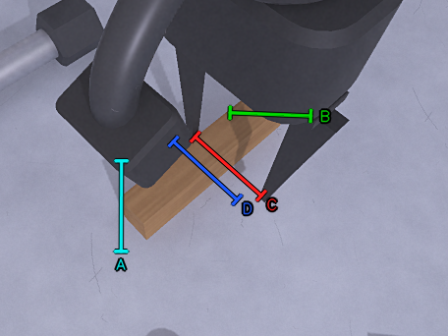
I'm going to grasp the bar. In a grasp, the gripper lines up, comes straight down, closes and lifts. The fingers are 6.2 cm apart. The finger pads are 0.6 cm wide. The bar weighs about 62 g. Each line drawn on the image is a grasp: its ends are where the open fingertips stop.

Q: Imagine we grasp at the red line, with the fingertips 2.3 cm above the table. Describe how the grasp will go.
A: It's held firmly, and lifts cleanly.
